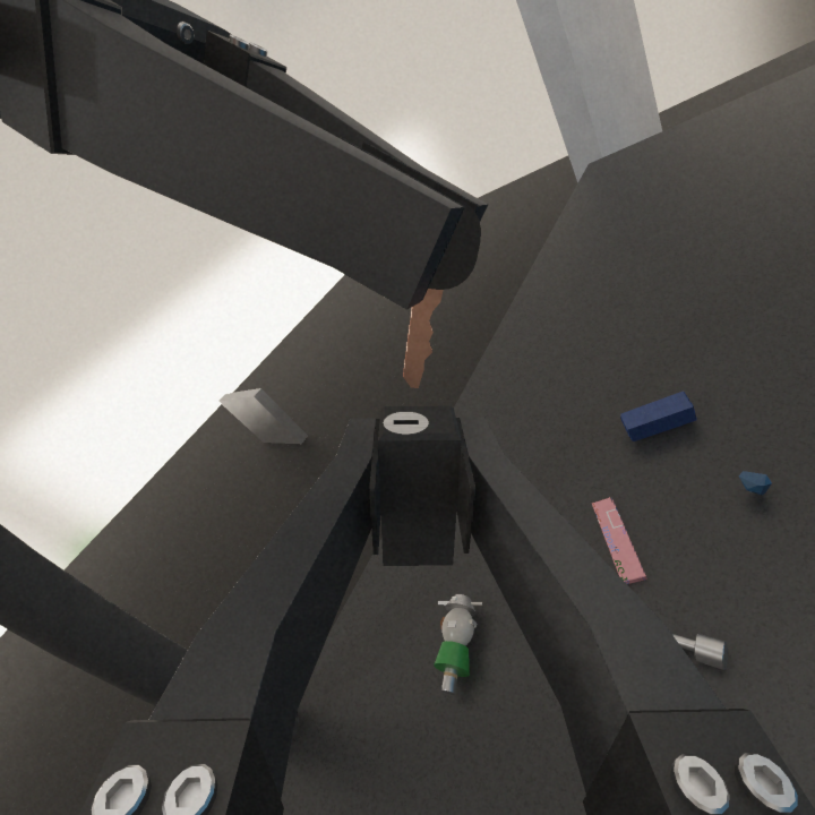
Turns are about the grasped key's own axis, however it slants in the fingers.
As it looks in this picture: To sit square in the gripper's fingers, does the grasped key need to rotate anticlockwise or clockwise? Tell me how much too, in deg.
26 degrees clockwise
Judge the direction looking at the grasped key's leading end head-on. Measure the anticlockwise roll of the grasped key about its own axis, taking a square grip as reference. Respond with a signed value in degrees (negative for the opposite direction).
-26
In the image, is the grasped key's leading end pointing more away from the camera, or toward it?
Away
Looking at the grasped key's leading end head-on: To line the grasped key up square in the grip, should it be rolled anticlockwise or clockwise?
Anticlockwise
